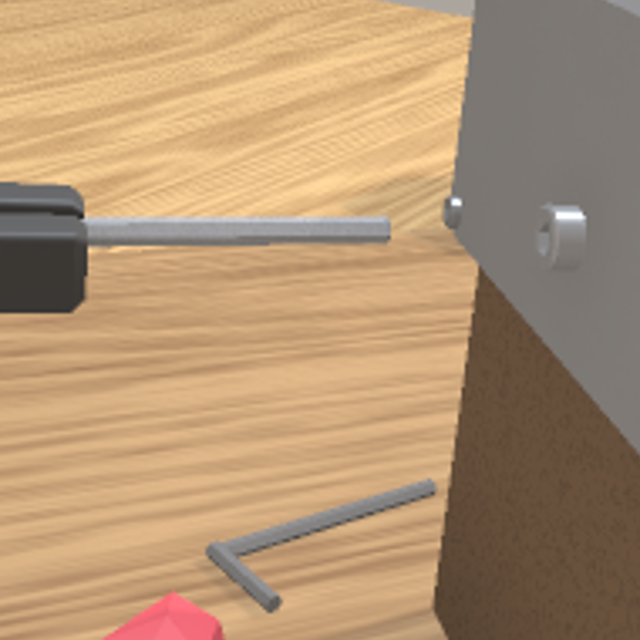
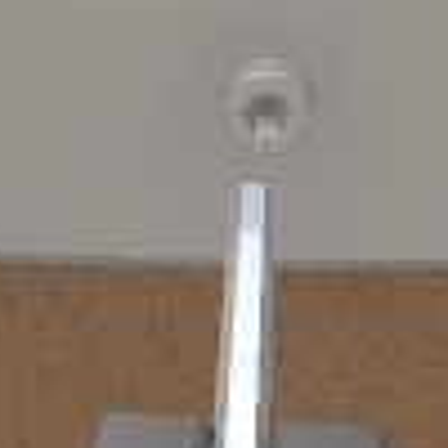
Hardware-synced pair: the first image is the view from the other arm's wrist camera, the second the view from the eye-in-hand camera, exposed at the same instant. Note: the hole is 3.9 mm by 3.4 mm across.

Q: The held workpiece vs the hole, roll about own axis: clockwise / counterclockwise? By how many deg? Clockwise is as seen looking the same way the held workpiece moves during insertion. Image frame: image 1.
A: Hard to tell from this view: probably between 14 deg clockwise and 16 deg counterclockwise. I'd look again from closer, or from another side.
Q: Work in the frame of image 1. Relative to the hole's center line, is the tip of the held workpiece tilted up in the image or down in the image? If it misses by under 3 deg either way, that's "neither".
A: neither
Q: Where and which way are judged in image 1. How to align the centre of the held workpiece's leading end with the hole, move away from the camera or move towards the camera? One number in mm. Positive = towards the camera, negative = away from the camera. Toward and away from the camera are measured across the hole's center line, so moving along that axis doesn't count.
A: 0.6
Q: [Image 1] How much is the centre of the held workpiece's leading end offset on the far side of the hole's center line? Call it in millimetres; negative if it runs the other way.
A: 0.6
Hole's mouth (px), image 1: (543, 237)
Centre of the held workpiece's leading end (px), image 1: (388, 230)
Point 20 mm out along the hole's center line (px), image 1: (380, 234)
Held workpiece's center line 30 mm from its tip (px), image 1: (126, 232)
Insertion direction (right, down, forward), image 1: [0.97, 0.02, 0.25]
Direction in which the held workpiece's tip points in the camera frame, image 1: [0.97, -0.01, 0.24]
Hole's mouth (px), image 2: (266, 115)
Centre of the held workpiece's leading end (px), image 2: (252, 200)
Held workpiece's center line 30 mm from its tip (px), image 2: (242, 409)
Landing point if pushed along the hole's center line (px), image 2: (257, 112)
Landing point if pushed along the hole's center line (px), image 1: (541, 232)
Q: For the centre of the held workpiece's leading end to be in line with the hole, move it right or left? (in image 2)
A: Right
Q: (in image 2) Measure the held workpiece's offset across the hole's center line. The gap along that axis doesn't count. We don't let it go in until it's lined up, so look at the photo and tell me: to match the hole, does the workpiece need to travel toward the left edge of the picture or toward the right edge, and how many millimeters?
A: Toward the right edge, 0.8 mm
